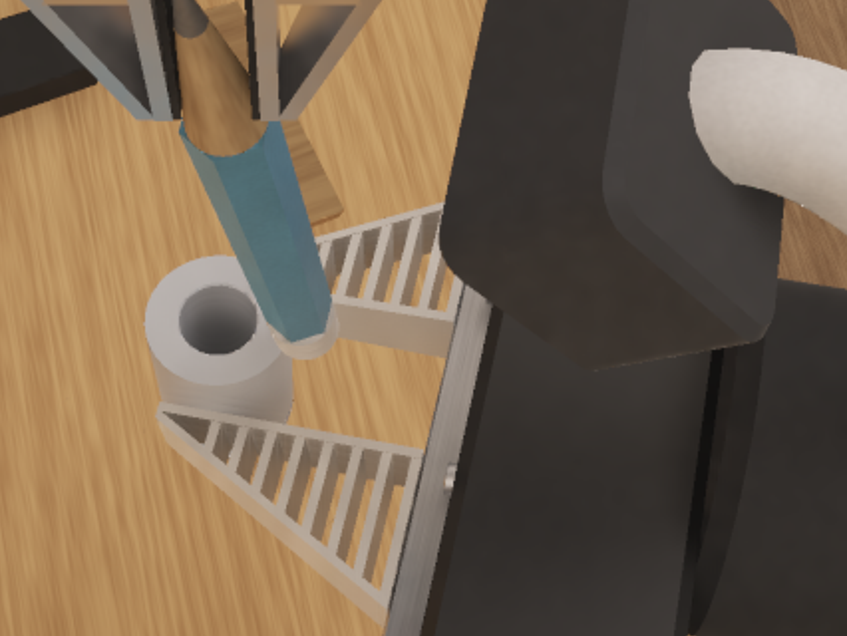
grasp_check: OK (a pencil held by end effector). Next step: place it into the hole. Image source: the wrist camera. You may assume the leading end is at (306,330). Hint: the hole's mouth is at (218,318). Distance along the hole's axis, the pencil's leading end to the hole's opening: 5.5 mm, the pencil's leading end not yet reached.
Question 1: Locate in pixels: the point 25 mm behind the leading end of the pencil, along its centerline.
(285,274)

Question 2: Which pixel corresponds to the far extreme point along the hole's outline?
(216,284)

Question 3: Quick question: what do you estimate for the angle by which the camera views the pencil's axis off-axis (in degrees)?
19

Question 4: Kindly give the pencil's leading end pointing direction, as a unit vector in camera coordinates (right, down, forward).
[0.11, 0.27, 0.96]

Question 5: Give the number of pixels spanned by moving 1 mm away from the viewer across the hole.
5.5

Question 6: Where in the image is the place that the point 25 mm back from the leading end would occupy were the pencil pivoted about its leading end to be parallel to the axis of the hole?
(306,245)

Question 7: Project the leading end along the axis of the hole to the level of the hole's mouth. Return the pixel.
(306,346)

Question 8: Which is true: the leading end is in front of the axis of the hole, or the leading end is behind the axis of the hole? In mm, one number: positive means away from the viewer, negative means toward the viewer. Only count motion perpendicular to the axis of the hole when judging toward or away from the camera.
-6

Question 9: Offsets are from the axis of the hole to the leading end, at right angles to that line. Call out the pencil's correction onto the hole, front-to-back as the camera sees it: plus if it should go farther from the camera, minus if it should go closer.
+6 mm

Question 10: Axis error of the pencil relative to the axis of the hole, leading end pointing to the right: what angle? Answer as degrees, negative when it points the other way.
7

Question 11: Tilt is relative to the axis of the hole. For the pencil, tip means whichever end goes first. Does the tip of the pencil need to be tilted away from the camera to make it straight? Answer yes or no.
no

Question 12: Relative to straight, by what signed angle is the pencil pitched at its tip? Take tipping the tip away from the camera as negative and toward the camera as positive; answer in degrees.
-9°
